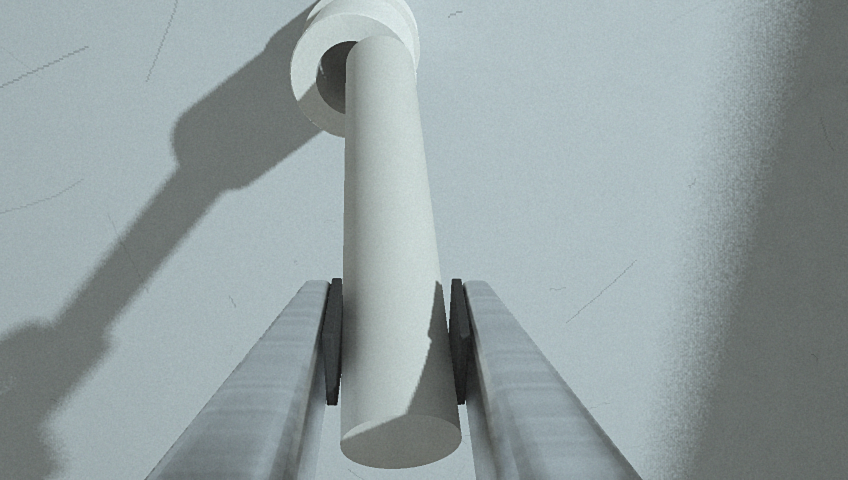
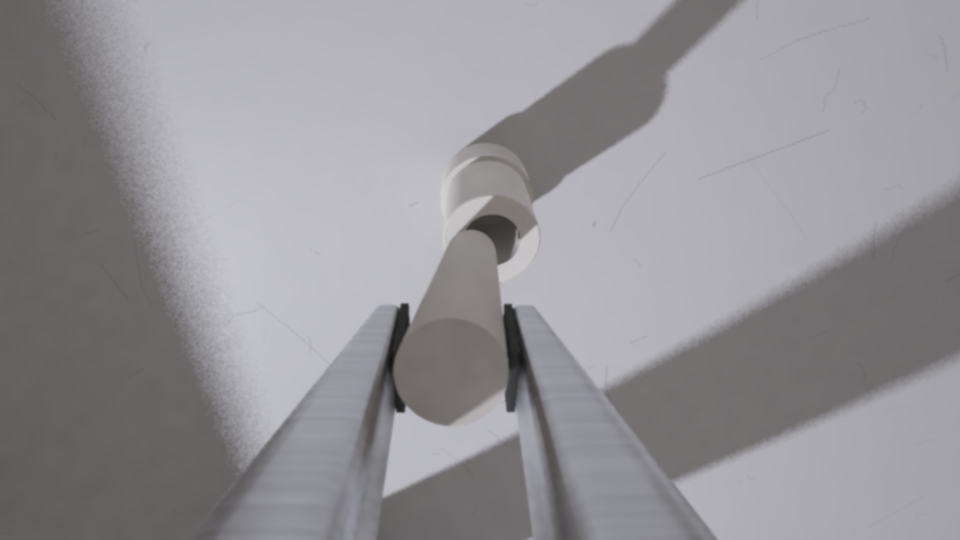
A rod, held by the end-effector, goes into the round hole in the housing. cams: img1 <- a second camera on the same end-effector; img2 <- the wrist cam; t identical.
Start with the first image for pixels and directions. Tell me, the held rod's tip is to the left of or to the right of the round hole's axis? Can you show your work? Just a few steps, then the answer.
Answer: Tip at [379, 66], round hole at [353, 79]
Gap along the axis ≈ 2.7 mm
Pushed straight in, it lands at [380, 64]
Its miss has a component of 27.6 px right
Scale that way ≈ 3.84 px/mm
Offset = 27.6 / 3.84 = 7.2 mm
Answer: right
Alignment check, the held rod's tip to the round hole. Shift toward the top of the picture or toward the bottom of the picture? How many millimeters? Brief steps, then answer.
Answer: Tip at [379, 66], round hole at [353, 79]
Gap along the axis ≈ 2.7 mm
Pushed straight in, it lands at [380, 64]
Its miss has a component of 15.2 px toward the top of the picture
Scale that way ≈ 3.88 px/mm
Offset = 15.2 / 3.88 = 3.9 mm
Answer: down, 3.9 mm
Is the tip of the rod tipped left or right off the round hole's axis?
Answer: left
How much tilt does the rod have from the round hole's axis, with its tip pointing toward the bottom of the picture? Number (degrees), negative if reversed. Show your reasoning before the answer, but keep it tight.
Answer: Tip at [379, 66]
50 mm back along its center line: [387, 199]
If it were straight, that would be at [372, 130]
The difference has a component of 73.3 px toward the bottom of the picture
At about 4.89 px/mm, that's 73.3 / 4.89 = 15.0 mm
Its back end leans asin(15.0 / 50) = 17° that way, so its tip points toward the top of the picture
Answer: -17
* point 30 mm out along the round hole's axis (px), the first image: [344, 114]
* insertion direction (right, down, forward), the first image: [-0.04, -0.49, 0.87]
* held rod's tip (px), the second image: [470, 255]
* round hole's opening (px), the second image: [491, 240]
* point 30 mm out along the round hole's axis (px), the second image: [497, 286]
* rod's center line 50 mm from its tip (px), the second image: [464, 290]
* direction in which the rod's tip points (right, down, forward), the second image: [0.01, -0.20, 0.98]
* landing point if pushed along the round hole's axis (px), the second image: [470, 251]
